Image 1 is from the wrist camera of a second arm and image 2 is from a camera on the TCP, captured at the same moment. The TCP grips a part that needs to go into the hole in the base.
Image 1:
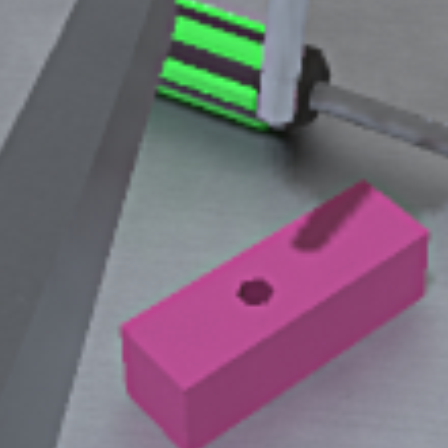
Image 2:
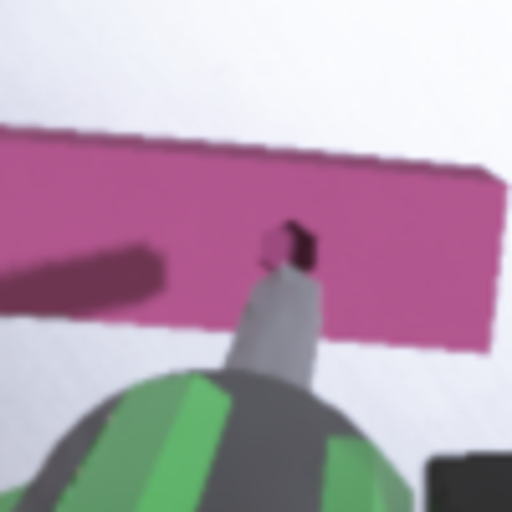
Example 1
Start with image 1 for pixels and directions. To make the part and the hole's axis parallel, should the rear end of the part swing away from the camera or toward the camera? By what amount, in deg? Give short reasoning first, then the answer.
Tip at [275, 115]
20 mm back along its center line: [286, 18]
If it were straight, that would be at [275, 23]
The difference has a component of 5.0 px away from the camera
At about 3.65 px/mm, that's 5.0 / 3.65 = 1.4 mm
Its rear end leans asin(1.4 / 20) = 4° that way, so its tip points toward the camera
So: Toward, 4°

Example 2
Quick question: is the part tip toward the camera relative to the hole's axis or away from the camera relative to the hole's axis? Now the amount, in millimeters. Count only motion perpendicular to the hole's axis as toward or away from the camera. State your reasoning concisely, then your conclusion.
Tip at [275, 115], hole at [255, 292]
Gap along the axis ≈ 43.1 mm
Pushed straight in, it lands at [276, 288]
Its miss has a component of 3.1 px away from the camera
Scale that way ≈ 3.97 px/mm
Offset = 3.1 / 3.97 = 0.8 mm
So: Away, 0.8 mm

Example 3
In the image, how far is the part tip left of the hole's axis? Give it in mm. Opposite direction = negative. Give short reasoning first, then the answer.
Tip at [275, 115], hole at [255, 292]
Gap along the axis ≈ 43.1 mm
Pushed straight in, it lands at [276, 288]
Its miss has a component of 21.0 px right
Scale that way ≈ 5.31 px/mm
Offset = 21.0 / 5.31 = 4.0 mm
So: -4.0

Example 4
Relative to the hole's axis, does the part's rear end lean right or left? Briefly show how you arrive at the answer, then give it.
Tip at [275, 115]
20 mm back along its center line: [286, 18]
If it were straight, that would be at [275, 23]
The difference has a component of 11.3 px right
At about 6.04 px/mm, that's 11.3 / 6.04 = 1.9 mm
Its rear end leans asin(1.9 / 20) = 5° that way, so its tip points left
So: Right
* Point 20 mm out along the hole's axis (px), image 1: [254, 215]
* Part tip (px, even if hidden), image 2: [286, 300]
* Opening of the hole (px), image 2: [289, 251]
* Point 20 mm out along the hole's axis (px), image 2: [303, 281]
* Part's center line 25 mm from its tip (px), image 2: [273, 352]
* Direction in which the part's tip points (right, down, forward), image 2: [0.08, -0.28, 0.96]
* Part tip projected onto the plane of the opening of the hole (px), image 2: [258, 232]
